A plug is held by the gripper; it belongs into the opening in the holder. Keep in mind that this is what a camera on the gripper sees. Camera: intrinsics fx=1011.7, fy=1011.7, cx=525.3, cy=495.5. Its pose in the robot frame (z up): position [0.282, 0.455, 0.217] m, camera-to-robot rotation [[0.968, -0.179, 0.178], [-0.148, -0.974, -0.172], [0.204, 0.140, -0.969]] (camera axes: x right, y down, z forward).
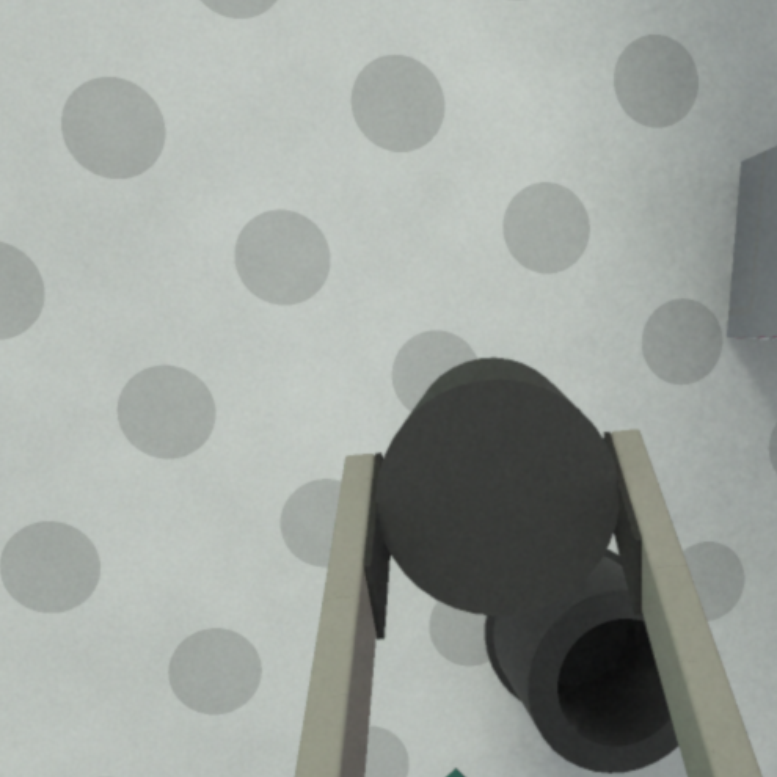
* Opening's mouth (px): [621, 683]
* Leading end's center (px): [492, 439]
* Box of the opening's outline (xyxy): [557, 618, 684, 746]
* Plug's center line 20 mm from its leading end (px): [495, 465]
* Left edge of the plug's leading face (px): [411, 438]
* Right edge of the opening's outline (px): [684, 678]
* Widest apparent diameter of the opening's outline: 133 px
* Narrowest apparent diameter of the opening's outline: 121 px
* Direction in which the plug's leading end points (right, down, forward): [-0.05, -0.24, 0.97]
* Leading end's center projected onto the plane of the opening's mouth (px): [458, 421]
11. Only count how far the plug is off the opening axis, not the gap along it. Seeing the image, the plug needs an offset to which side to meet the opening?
The right
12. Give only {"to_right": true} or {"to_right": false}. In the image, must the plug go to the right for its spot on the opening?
{"to_right": true}
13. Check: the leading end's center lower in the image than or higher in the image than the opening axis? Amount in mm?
56.4 mm higher
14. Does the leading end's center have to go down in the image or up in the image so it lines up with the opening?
Down
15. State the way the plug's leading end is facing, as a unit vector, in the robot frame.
[0.17, 0.07, -0.98]
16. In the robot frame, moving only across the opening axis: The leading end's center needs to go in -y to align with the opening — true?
Yes
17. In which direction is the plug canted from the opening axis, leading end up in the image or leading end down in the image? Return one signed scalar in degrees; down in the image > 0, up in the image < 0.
-6
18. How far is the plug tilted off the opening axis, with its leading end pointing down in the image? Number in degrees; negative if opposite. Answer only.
-6
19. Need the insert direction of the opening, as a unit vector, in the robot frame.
[0.00, 0.00, -1.00]
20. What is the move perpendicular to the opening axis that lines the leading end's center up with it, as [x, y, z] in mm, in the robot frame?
[25.8, -61.0, 0.0]
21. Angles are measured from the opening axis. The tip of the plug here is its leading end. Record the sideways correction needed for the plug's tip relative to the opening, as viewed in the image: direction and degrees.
Left, 9°
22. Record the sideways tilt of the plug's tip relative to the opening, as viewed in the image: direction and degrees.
Right, 9°
